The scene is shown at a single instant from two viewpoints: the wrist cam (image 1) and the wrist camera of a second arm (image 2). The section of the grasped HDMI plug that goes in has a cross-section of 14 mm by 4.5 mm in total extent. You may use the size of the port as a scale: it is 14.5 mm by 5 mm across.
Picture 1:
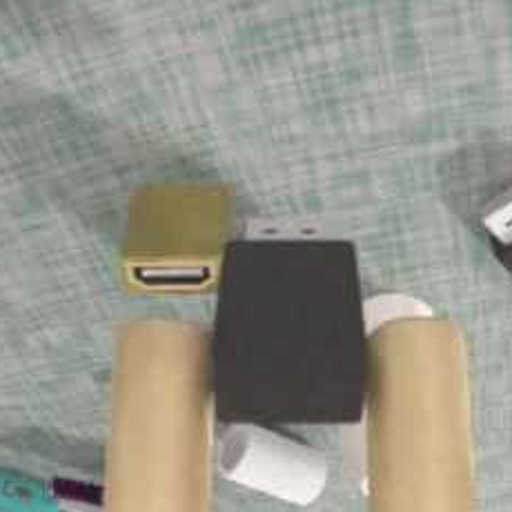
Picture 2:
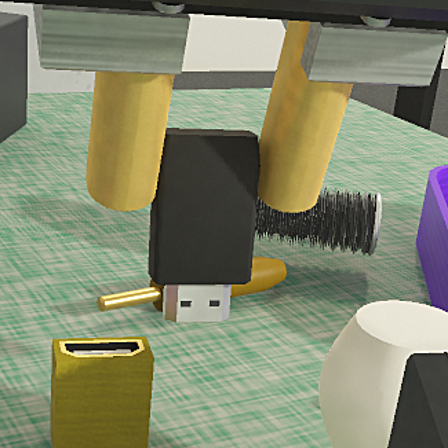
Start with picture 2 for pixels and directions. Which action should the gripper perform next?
Tilt the grasped HDMI plug's back end 6 degrees nearer to the camera, pivoting on its tip. Move the grasped HDMI plug 18.7 mm to the left and 15.6 mm nearer to the camera. Then guide it straight in.
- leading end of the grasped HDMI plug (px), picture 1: (289, 228)
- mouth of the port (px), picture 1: (171, 275)
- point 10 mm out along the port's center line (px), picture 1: (165, 315)
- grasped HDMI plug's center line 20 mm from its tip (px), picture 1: (289, 304)
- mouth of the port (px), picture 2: (102, 348)
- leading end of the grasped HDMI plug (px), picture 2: (196, 319)
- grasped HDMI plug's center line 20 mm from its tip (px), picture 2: (202, 228)
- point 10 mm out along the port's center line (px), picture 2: (105, 302)
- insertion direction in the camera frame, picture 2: [-0.10, 0.90, 0.42]
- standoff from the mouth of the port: 0.4 mm
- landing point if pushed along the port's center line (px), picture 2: (196, 320)
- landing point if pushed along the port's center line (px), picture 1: (289, 226)

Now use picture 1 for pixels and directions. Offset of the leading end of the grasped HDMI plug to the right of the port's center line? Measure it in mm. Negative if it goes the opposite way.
+19.9

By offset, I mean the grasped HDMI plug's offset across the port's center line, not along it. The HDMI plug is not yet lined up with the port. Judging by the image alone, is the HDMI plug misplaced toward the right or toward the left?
Toward the right
